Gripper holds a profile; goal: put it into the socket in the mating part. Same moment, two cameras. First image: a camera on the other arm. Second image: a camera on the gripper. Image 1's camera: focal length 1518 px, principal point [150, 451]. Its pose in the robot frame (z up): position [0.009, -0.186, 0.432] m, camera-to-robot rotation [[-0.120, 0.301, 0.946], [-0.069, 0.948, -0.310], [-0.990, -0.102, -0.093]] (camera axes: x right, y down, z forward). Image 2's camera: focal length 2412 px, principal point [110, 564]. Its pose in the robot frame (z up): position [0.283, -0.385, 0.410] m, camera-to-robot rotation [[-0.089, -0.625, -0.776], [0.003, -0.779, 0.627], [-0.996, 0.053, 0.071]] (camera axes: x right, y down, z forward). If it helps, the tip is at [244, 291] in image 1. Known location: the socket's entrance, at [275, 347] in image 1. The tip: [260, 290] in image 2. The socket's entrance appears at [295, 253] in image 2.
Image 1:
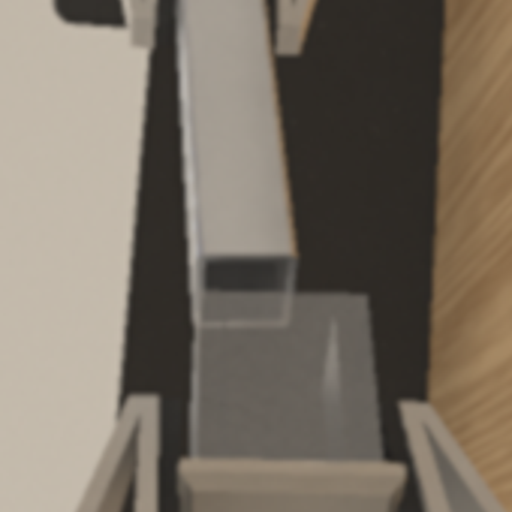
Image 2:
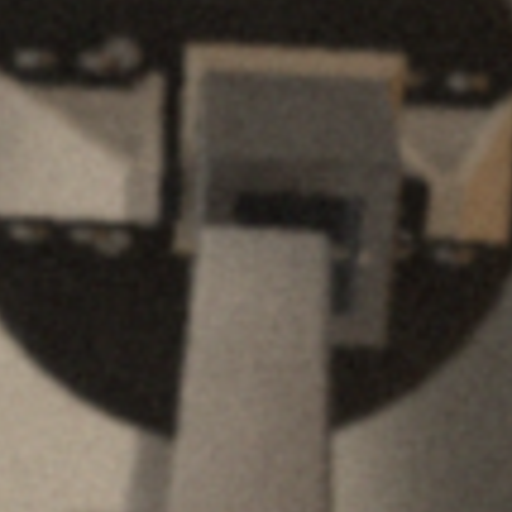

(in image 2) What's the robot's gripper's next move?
Swing the profile's tail end 2° right, pivoting on its tip. Shift the profile 3 mm right. Then guide it straight in.
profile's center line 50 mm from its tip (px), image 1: [219, 11]
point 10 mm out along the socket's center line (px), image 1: [272, 276]
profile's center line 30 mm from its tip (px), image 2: [252, 456]
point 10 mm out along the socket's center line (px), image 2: [299, 303]
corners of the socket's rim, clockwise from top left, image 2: [235, 189], [366, 196], [353, 316], [227, 309]
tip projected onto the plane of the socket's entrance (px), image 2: [259, 252]
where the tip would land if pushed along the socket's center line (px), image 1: [245, 346]
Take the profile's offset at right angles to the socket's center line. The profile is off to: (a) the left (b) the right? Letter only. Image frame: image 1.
a
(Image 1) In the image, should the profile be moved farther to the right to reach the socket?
Yes
